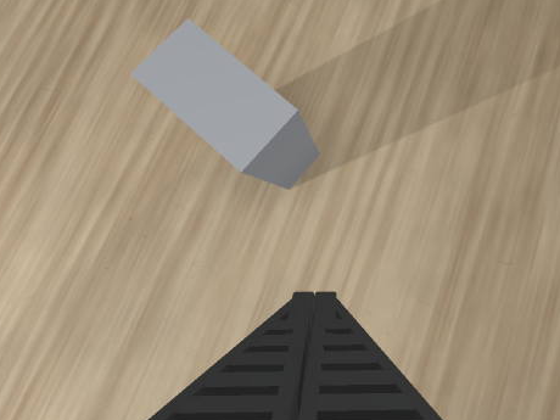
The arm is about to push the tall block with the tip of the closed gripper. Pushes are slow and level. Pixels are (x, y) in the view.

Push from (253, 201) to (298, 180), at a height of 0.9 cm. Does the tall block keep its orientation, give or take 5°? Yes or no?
No
